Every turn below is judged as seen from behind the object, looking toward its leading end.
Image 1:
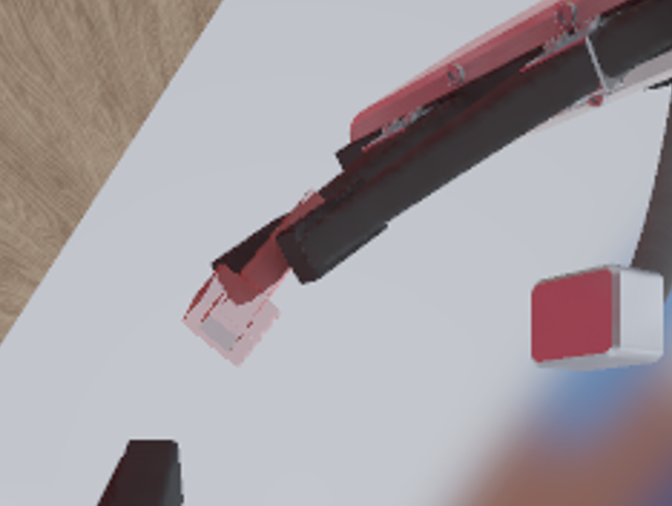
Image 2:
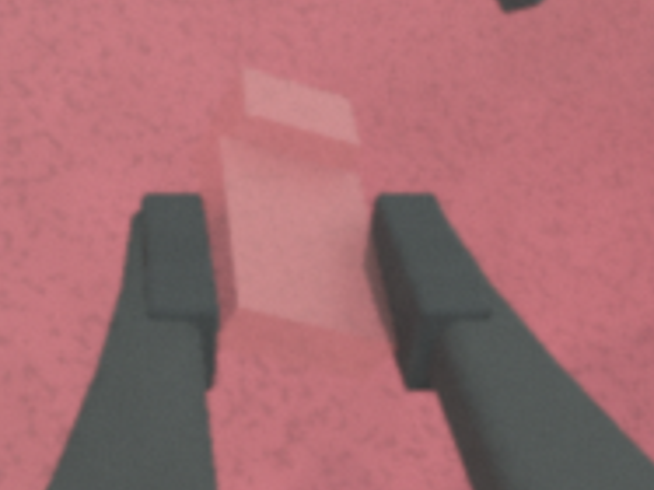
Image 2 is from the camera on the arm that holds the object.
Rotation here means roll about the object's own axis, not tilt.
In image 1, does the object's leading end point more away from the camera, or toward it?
Toward
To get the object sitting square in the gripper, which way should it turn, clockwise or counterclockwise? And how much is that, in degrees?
Counterclockwise, 20 degrees
